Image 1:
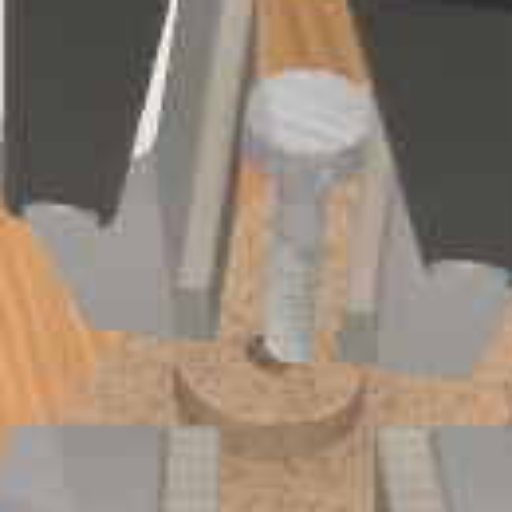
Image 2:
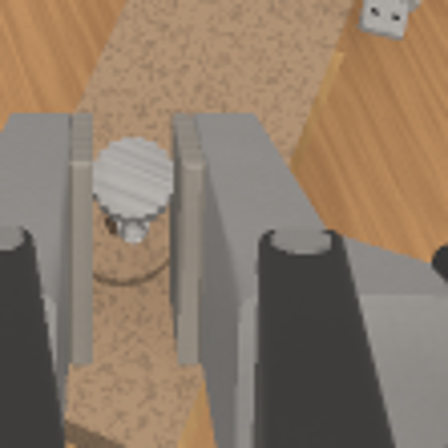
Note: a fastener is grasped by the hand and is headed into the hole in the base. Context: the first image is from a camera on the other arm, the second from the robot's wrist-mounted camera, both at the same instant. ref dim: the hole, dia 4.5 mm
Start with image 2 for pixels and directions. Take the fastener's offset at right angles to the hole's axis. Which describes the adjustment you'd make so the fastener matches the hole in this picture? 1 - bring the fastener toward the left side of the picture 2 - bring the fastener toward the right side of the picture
1
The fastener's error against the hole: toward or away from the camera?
Toward
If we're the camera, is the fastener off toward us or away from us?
toward us
